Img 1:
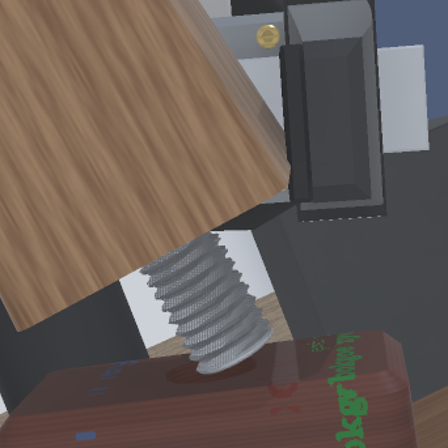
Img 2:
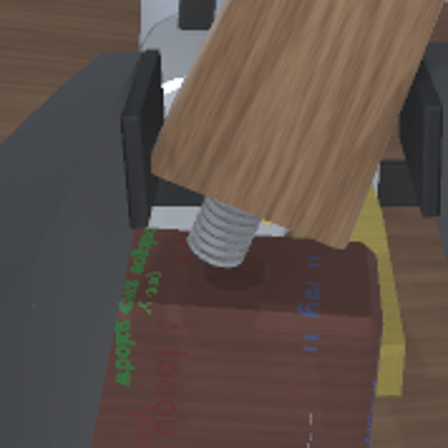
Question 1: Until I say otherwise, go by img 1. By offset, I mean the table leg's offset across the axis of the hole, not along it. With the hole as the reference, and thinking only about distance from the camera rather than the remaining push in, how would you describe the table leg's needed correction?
Further from the camera
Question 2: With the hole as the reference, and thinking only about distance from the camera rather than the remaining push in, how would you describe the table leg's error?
Closer to the camera than the target
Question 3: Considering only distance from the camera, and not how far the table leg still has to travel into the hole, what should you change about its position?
Move it farther from the camera
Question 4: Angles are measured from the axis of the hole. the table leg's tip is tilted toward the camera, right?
no
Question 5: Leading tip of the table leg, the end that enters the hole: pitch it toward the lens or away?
Toward the lens
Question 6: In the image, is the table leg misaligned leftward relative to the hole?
No
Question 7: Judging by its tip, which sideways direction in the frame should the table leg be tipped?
Left
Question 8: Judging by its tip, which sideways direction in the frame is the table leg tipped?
Right
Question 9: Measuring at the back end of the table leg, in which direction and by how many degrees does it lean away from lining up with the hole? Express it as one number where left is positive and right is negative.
+20°
